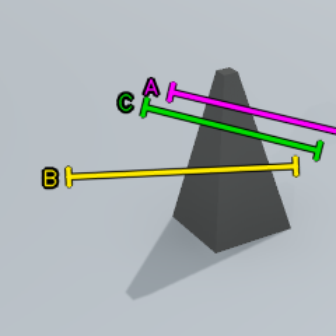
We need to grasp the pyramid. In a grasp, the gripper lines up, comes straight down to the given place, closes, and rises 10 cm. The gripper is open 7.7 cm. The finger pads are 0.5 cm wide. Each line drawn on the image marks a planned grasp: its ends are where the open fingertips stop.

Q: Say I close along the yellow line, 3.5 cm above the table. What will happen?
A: The fingers miss it, and close on air.
